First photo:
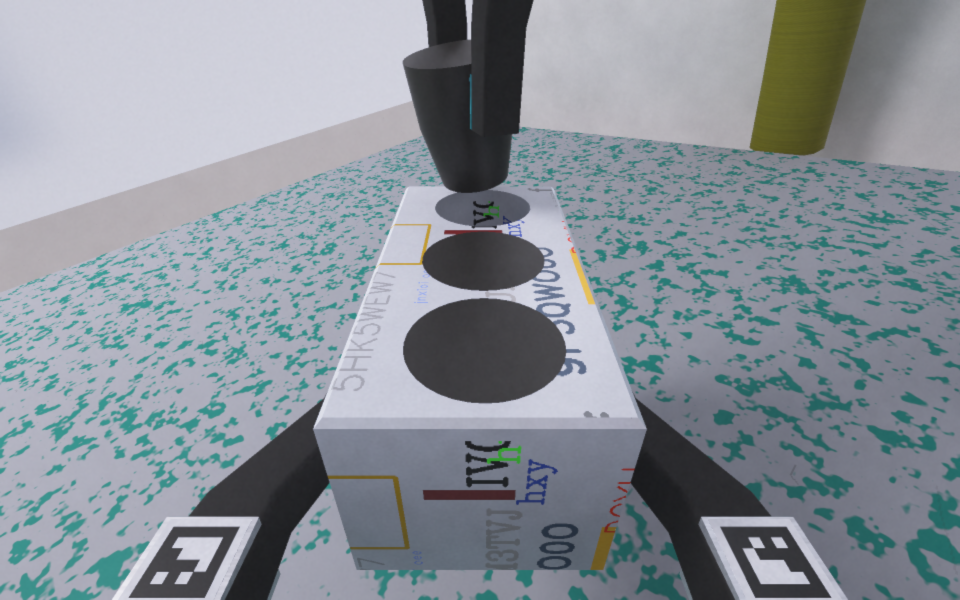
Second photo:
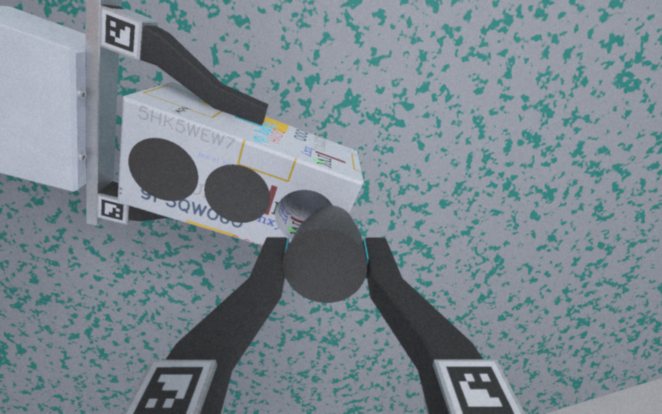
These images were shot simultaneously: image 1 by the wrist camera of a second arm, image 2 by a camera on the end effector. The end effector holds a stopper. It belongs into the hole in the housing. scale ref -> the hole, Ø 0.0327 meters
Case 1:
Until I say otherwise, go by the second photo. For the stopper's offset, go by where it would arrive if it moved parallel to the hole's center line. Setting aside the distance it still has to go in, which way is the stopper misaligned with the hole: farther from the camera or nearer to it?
Farther

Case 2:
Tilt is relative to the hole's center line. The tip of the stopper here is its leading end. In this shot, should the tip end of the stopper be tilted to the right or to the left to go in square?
It should be tilted to the left.

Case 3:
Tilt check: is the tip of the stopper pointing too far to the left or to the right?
right

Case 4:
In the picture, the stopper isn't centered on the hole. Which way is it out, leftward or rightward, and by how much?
Rightward, 13.9 mm

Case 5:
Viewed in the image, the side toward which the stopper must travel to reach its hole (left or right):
Left

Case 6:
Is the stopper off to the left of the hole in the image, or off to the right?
It's off to the right.

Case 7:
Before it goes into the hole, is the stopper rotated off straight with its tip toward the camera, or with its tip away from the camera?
It's rotated with its tip away from the camera.

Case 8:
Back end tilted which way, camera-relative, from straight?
Toward the camera.

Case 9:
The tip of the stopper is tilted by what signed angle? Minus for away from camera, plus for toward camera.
-9°
